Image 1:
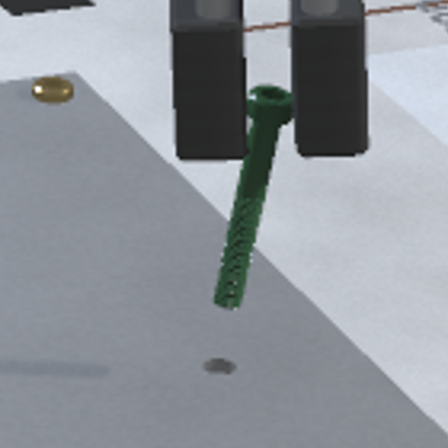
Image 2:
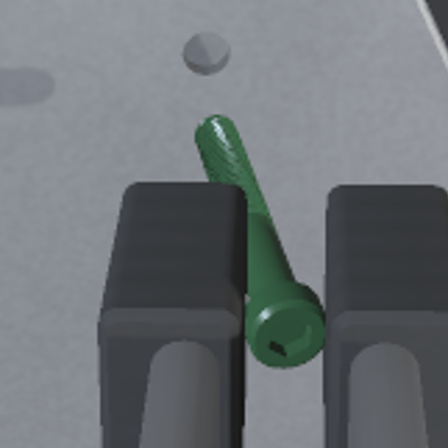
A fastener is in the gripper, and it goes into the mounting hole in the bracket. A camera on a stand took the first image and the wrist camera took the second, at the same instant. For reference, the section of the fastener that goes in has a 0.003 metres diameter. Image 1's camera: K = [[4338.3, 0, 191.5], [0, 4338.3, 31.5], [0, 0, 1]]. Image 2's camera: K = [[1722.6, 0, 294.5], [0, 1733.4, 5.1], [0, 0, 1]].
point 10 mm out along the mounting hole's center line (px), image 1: (226, 277)
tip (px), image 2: (215, 133)
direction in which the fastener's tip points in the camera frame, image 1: [-0.19, 0.88, 0.43]
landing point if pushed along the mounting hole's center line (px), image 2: (208, 79)
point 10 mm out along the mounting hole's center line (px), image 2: (214, 117)
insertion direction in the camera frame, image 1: [-0.06, 0.91, 0.40]
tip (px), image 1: (226, 302)
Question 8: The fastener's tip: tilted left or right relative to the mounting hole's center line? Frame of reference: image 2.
left
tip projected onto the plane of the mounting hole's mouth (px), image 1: (221, 376)
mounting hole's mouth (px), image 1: (219, 366)
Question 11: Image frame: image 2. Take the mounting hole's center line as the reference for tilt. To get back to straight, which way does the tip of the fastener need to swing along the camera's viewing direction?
Away from the camera
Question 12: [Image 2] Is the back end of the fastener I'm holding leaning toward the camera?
No.
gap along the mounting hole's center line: 8 mm
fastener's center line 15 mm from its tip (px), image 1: (256, 170)
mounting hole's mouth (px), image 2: (206, 53)
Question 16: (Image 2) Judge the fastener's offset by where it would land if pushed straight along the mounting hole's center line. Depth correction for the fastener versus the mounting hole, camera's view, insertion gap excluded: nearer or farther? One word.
nearer
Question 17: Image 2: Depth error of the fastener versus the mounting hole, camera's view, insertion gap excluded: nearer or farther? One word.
farther
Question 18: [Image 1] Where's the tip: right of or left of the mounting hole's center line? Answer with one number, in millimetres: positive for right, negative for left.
0
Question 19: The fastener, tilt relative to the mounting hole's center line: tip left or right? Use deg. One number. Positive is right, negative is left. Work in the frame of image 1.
-7
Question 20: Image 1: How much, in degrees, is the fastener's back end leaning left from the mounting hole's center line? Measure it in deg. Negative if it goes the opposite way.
-7
